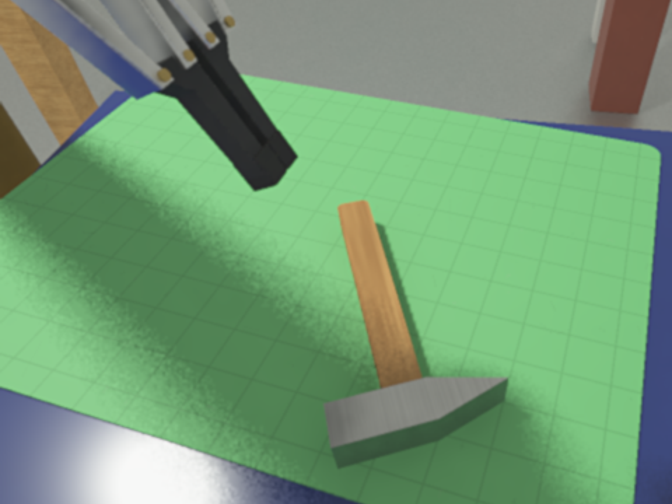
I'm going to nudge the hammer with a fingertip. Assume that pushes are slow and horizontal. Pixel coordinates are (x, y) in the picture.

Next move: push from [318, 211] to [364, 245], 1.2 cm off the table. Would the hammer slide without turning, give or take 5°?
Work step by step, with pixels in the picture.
In the picture, it goes mostly right.
The center of mass is at [400, 402].
The push's line passes above the center of mass.
Pushing right, above the center of mass, turns it clockwise.
Answer: No
